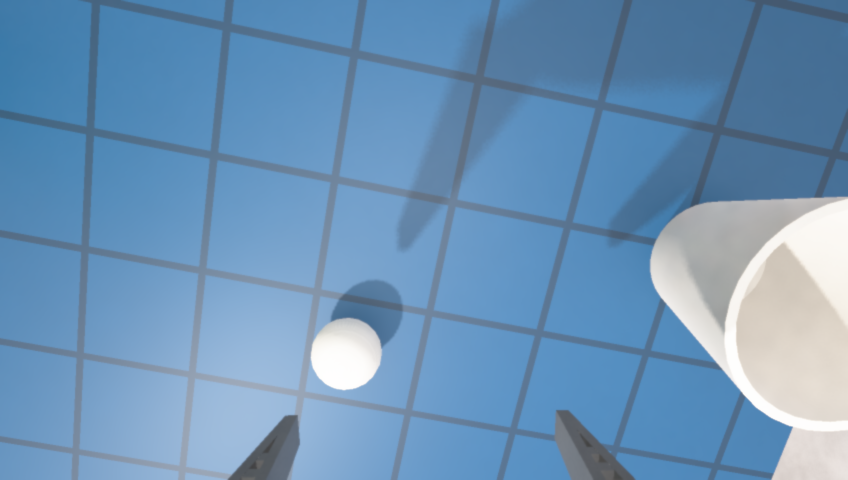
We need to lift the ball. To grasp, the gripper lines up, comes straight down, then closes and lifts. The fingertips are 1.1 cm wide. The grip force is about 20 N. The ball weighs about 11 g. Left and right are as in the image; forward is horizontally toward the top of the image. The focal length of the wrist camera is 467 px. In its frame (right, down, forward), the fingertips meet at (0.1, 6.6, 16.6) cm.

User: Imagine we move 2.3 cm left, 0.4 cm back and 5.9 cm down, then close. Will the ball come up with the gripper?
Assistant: Yes.

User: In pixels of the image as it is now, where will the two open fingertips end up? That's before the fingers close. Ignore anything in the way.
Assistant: (283, 361) and (473, 357)
